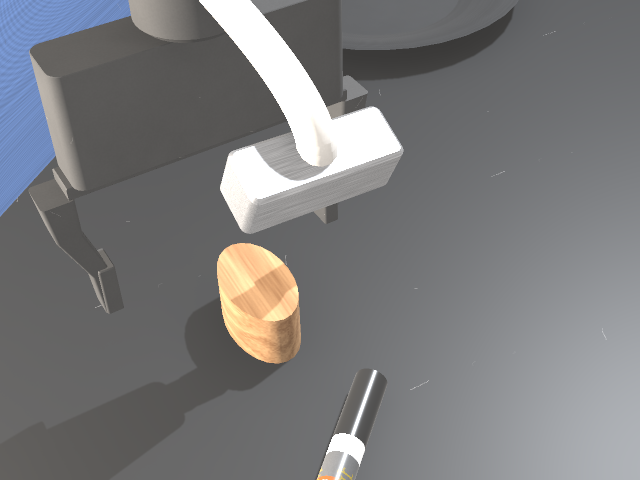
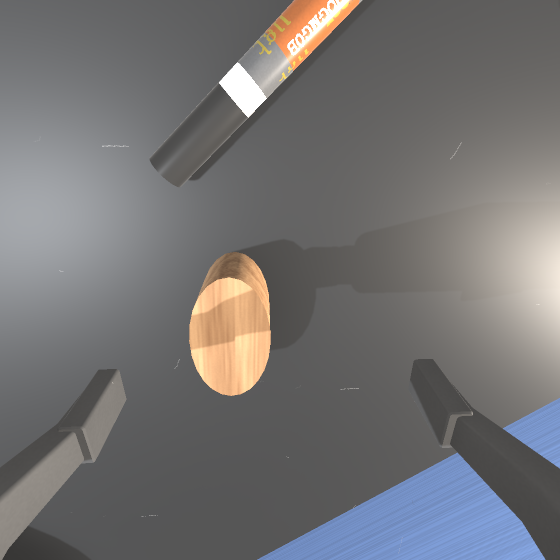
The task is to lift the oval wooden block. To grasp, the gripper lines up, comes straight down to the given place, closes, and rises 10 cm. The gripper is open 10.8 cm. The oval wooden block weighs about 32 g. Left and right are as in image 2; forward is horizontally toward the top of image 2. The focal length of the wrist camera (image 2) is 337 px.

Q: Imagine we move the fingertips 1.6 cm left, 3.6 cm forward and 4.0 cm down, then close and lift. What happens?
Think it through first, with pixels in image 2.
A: Open fingertips: (106, 257) and (353, 252)
Their height above the table: 1.7 cm
Way in: clear.
The fingers overlap it by 1.5 cm from their tips.
They only catch its edge, so the first finger pushes it aside.
Answer: A finger catches its edge, and pushes it aside.
